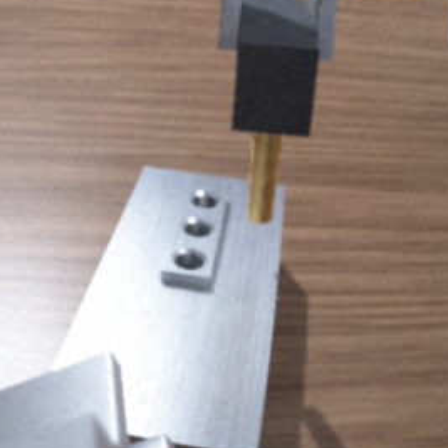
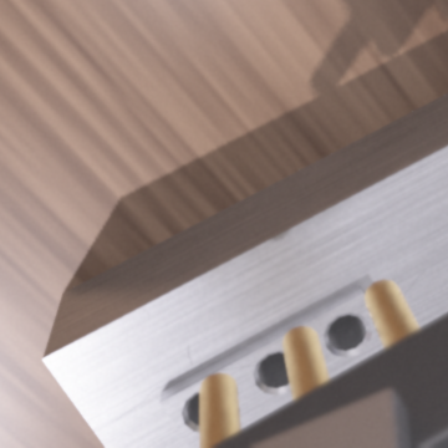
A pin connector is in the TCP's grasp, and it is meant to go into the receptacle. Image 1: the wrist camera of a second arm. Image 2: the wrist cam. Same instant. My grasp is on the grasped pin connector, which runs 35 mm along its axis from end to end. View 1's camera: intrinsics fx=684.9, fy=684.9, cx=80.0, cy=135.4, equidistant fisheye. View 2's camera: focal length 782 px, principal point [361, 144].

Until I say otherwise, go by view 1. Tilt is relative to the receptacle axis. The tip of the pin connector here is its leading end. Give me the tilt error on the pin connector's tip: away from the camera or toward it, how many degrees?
Toward the camera, 3°
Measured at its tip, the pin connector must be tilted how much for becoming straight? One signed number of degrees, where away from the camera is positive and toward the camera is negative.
+3°
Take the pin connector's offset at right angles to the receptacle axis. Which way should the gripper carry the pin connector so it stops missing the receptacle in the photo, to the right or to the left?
It should carry it to the left.
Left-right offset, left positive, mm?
-12.1 mm
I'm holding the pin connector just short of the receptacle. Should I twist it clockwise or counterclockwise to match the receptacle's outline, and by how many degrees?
Clockwise, 3 degrees.
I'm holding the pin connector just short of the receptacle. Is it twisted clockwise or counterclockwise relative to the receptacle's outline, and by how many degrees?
Counterclockwise, 3 degrees.
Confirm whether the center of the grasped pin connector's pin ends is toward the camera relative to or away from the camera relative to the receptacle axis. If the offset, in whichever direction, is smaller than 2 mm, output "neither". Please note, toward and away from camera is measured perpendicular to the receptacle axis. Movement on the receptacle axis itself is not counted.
Toward
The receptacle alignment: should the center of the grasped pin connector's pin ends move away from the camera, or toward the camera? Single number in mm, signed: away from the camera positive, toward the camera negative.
+7.6
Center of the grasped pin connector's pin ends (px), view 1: [260, 186]
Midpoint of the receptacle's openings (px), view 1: [197, 227]
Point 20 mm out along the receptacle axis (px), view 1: [205, 148]
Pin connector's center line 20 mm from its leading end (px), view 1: [269, 92]
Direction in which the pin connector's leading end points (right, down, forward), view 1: [0.02, 0.91, 0.41]
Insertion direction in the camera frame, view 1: [0.01, 0.89, 0.46]
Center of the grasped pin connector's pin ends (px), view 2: [300, 342]
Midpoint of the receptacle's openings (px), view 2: [278, 373]
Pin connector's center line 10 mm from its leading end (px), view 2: [311, 388]
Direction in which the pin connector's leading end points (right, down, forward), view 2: [-0.20, -0.30, 0.94]
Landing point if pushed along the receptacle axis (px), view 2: [283, 286]
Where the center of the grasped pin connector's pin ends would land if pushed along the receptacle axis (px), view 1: [250, 253]
